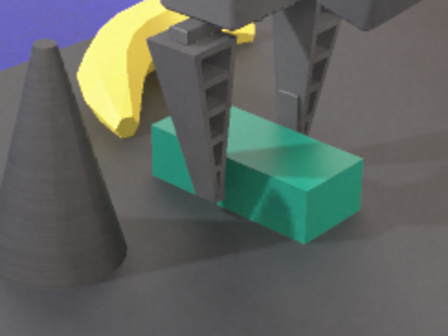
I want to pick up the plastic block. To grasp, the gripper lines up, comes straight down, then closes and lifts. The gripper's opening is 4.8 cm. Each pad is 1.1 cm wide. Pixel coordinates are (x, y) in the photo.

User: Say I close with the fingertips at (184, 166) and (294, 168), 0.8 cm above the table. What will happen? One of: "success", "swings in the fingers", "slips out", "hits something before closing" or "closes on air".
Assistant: hits something before closing
